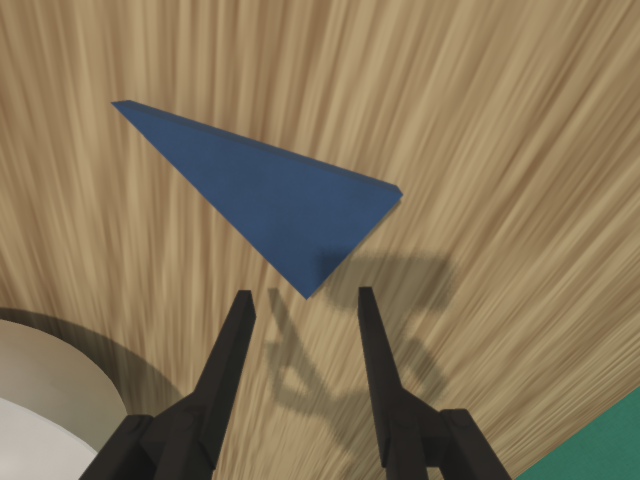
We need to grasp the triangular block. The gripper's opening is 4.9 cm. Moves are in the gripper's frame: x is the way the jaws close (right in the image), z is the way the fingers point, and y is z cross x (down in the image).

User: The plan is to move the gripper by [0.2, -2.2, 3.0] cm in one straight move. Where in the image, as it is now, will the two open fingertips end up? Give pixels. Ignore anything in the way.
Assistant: [263, 231] and [357, 228]

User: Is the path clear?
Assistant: No
